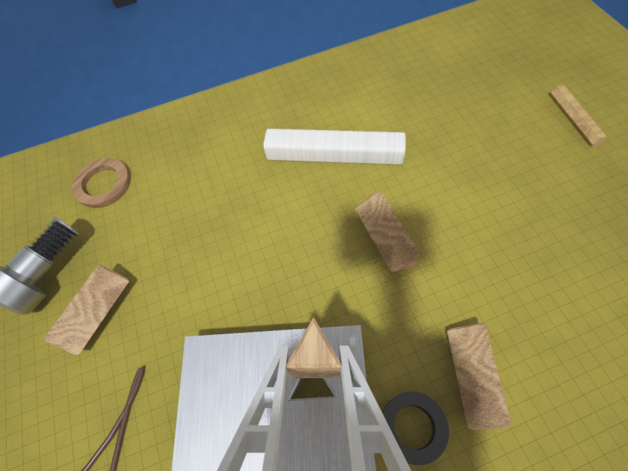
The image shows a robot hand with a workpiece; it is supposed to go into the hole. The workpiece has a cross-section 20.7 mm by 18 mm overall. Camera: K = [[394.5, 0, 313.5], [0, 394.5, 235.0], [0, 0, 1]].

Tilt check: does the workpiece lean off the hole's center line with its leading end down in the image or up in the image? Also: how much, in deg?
Up, 3°
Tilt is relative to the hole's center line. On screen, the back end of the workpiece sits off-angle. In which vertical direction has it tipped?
Down
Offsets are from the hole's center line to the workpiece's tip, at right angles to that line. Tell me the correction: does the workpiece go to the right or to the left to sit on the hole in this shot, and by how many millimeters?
To the left, 3.9 millimeters
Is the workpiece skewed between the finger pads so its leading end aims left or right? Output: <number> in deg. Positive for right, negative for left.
1
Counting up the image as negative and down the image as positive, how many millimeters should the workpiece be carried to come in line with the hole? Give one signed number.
+6.0 mm
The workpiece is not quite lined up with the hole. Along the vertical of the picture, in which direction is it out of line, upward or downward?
Upward
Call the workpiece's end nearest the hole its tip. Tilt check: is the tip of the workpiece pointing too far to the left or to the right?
left
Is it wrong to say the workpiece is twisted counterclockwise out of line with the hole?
Yes
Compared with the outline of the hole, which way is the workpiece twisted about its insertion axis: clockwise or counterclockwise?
It's twisted clockwise.
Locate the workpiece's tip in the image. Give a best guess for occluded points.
x=316, y=365
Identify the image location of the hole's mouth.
x=311, y=383
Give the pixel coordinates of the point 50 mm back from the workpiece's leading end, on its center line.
x=313, y=350
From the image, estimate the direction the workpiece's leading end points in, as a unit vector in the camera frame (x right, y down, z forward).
[0.02, 0.41, 0.91]
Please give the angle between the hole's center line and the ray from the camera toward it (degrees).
8°
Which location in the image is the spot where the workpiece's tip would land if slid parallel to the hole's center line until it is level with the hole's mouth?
x=318, y=371
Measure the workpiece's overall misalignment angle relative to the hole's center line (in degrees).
4°
